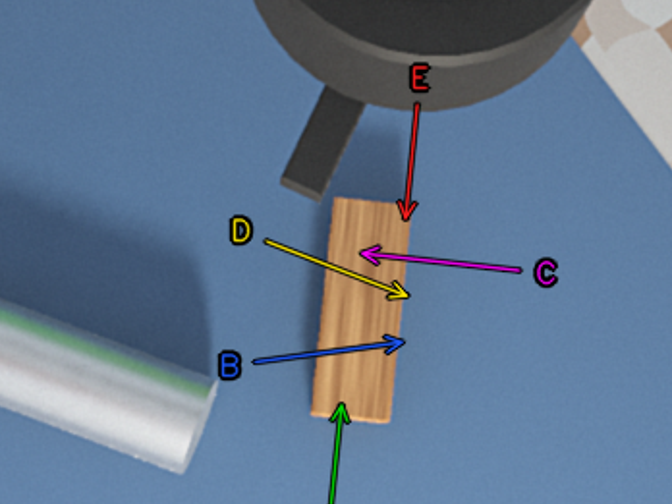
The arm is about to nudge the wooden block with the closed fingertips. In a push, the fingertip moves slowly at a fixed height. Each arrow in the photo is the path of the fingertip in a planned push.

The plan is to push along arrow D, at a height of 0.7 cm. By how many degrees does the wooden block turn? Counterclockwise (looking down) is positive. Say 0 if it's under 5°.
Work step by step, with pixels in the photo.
The push goes from (266, 241) to (406, 295).
In the photo, it goes mostly right.
The center of mass is at (360, 311).
The push's line passes above the center of mass.
Pushing right, above the center of mass, turns it clockwise.
Answer: -46
